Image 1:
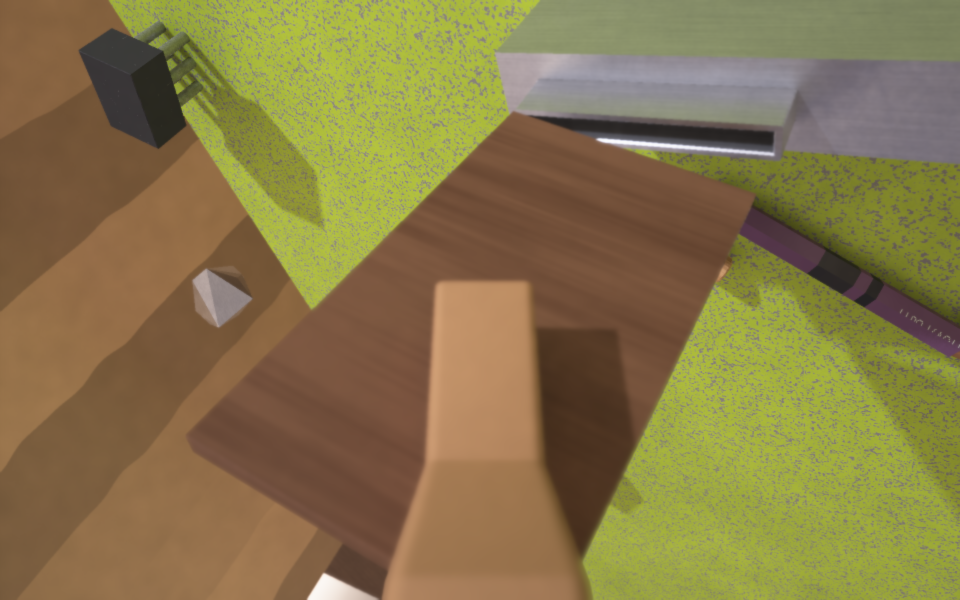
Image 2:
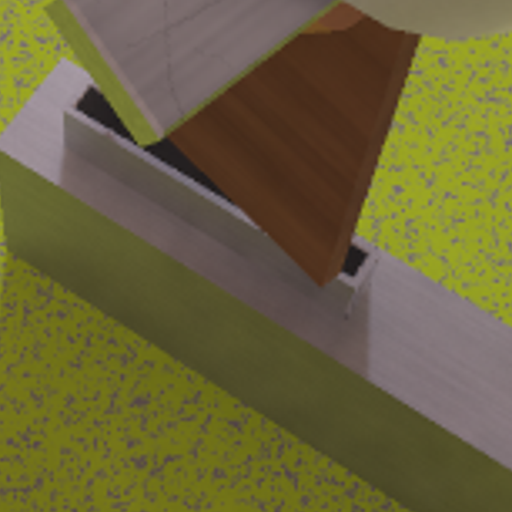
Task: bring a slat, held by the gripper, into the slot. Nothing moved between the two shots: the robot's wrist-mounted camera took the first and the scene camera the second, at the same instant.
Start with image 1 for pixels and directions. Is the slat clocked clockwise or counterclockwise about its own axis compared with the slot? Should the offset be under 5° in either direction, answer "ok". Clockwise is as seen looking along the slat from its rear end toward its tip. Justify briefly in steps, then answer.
Across its tip, its midline runs from [513, 118] to [753, 201]
Matched to the slot, that would run from [514, 146] to [760, 171]
So it's rolled about 15° clockwise
So: clockwise
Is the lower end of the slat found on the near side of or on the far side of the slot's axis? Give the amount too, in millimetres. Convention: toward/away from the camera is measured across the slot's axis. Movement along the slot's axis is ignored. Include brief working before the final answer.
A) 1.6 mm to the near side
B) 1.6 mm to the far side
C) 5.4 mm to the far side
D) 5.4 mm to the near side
Image 1: tip at [626, 157], slot at [637, 133]
Image 2: tip at [213, 167], slot at [218, 178]
Let g be the gap along the axis, d the offset away from image 1's camera, and s the offset to the right in image 1
s ≈ 0.5 mm
In image 1 it looks 5.2 mm out along the axis: 0.63 g + 0.77 d = 5.2
In image 2 it looks 1.7 mm out along the axis: 0.45 g - 0.51 d - 0.73 s = 1.7
Solving: g = 6.4 mm, d = 1.6 mm
So: B
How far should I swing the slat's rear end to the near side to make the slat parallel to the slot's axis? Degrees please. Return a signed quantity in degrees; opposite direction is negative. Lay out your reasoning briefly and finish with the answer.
Tip at [626, 157]
50 mm back along its center line: [512, 312]
If it were straight, that would be at [523, 337]
The difference has a component of 14.0 px to the near side
At about 3.33 px/mm, that's 14.0 / 3.33 = 4.2 mm
Its rear end leans asin(4.2 / 50) = 5° that way, so its tip points to the far side
So: -5
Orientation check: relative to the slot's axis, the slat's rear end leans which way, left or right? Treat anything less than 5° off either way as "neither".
neither
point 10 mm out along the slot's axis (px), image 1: [621, 162]
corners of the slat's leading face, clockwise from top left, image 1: [513, 110], [756, 193], [750, 209], [512, 126]
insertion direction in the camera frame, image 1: [0.45, -0.70, 0.55]
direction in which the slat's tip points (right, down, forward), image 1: [0.49, -0.62, 0.61]
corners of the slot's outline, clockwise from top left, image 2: [90, 85], [368, 253], [353, 276], [74, 106]
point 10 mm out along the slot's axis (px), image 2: [222, 149]
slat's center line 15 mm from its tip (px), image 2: [223, 113]
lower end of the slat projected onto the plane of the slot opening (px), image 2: [211, 184]
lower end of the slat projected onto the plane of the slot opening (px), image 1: [636, 139]
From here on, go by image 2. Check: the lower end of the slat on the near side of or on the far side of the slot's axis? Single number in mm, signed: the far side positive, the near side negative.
-1.3
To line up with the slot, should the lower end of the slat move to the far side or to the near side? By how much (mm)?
far side, 1.3 mm
